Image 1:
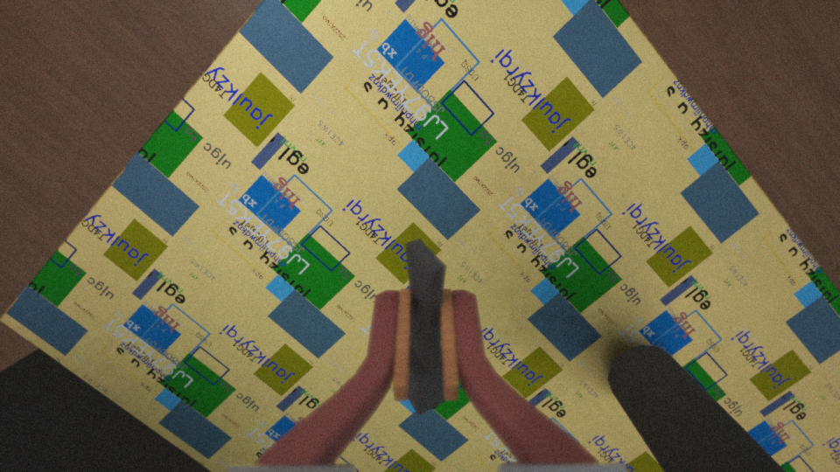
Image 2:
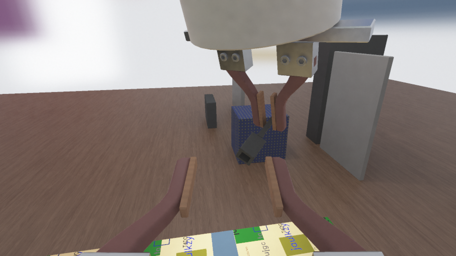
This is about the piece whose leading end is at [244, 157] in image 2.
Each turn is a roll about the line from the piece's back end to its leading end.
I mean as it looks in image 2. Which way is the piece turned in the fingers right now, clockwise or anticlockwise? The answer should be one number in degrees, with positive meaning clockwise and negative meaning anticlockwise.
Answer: +30

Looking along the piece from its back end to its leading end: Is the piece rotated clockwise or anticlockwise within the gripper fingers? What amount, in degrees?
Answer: 30° anticlockwise
